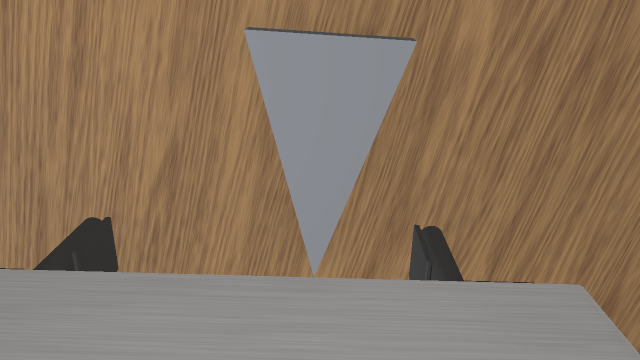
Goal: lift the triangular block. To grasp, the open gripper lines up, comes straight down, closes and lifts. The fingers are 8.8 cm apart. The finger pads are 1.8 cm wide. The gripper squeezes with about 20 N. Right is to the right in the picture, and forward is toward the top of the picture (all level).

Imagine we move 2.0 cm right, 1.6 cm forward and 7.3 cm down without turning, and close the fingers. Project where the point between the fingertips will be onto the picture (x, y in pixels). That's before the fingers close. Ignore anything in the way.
(330, 129)

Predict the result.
The fingers miss it, and close on air.

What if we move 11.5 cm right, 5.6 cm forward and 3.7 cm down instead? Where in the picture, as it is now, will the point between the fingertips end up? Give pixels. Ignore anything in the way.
(628, 39)

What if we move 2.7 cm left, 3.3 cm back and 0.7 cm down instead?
(191, 322)

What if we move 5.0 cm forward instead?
(254, 77)

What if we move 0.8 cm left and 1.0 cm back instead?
(237, 276)

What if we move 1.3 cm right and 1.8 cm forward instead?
(304, 190)

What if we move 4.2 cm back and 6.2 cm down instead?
(284, 260)

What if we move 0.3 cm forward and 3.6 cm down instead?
(275, 189)
